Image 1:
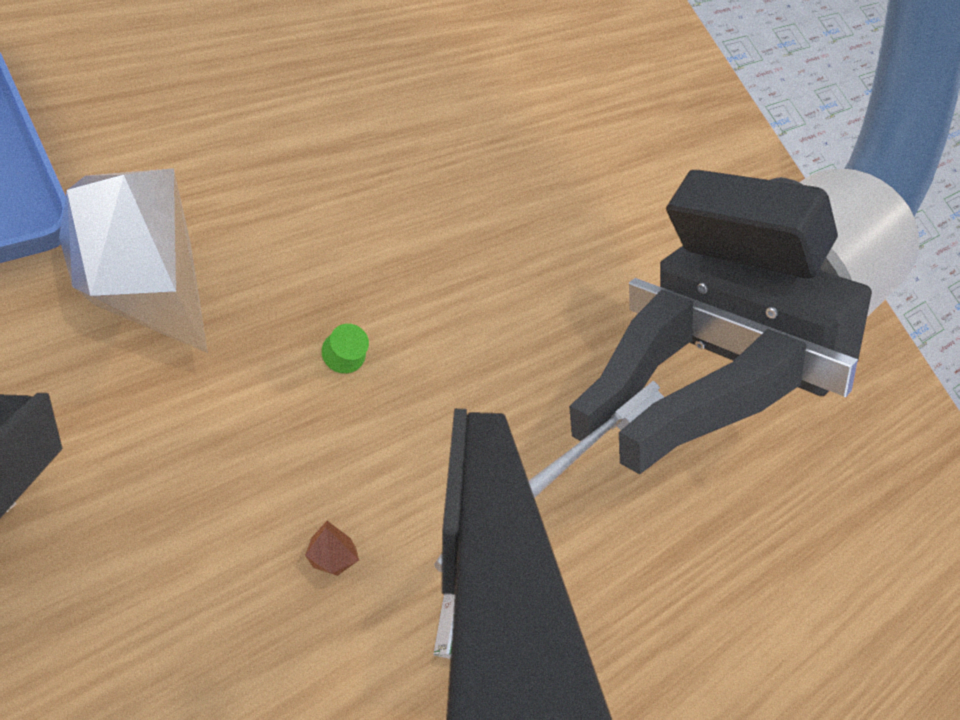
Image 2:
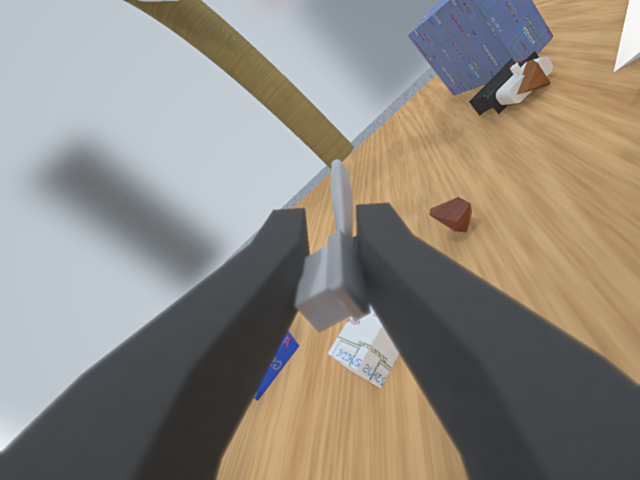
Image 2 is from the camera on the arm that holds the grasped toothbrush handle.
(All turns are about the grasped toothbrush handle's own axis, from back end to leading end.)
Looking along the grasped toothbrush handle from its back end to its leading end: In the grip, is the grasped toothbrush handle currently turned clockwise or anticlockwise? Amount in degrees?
Anticlockwise, 32°
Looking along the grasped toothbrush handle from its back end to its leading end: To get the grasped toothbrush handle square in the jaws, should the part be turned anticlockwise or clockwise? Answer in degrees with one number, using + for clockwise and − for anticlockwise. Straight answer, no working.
32
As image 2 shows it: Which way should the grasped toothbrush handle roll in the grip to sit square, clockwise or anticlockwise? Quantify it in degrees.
Clockwise, 32°
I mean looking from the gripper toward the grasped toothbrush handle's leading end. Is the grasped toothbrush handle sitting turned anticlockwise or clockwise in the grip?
Anticlockwise
